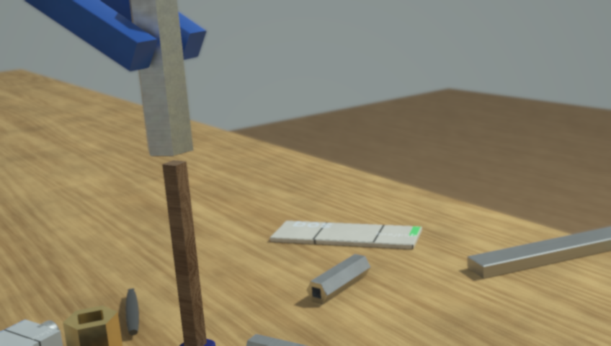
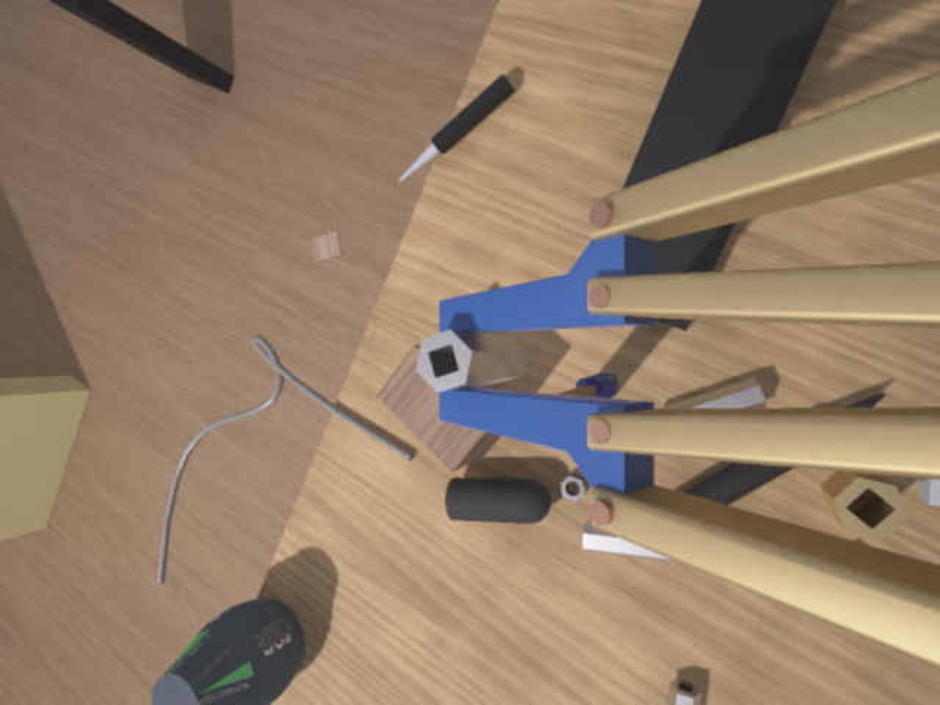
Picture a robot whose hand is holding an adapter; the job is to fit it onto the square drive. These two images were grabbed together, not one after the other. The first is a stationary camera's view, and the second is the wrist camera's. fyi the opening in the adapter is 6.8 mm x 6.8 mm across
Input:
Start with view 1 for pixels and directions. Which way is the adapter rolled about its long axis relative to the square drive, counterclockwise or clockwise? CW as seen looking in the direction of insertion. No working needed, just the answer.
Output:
counterclockwise

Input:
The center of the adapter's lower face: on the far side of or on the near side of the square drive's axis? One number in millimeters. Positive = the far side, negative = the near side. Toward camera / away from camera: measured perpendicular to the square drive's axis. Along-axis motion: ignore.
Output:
-21.3

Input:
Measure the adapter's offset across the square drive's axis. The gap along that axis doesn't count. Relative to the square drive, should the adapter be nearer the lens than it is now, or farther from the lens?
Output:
Farther
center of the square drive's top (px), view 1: (174, 162)
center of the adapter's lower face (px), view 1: (170, 151)
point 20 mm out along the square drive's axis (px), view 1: (167, 107)
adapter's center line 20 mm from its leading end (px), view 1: (163, 89)
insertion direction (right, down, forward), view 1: [0.07, 0.96, 0.27]
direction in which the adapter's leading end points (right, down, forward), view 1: [0.06, 0.96, 0.27]
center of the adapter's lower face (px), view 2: (506, 359)
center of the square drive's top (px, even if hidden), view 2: (553, 407)
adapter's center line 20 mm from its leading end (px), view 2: (484, 359)
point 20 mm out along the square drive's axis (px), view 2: (538, 414)
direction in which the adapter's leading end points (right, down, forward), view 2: [0.37, 0.00, 0.93]
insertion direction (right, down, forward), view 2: [0.37, 0.00, 0.93]
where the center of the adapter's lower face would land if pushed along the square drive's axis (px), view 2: (514, 358)
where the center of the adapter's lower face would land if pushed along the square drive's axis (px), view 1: (173, 178)

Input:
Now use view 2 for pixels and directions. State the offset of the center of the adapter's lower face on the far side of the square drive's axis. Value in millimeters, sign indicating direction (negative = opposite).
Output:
9.7

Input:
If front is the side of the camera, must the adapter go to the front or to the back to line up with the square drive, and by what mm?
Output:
To the front, 9.7 mm.
